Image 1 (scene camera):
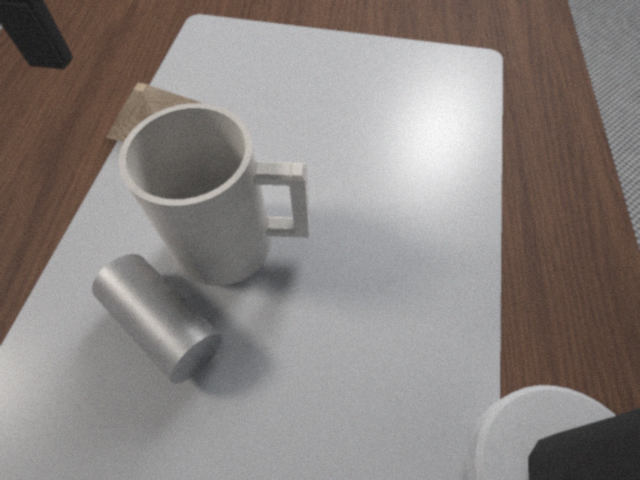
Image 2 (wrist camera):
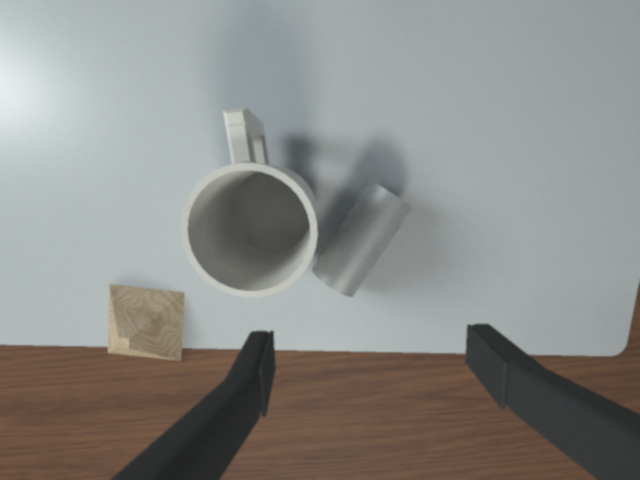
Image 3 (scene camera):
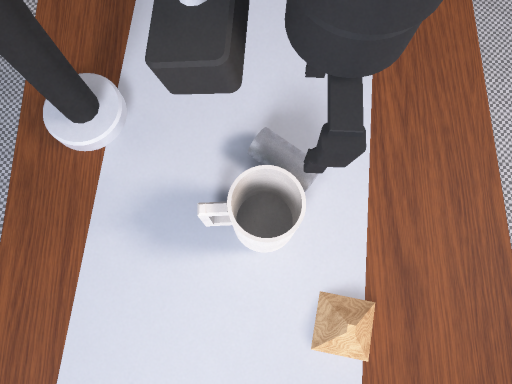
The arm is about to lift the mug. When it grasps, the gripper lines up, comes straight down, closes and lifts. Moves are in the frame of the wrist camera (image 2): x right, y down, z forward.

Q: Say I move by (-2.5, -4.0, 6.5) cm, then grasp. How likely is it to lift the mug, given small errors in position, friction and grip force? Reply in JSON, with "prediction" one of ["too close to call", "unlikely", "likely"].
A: {"prediction": "likely"}
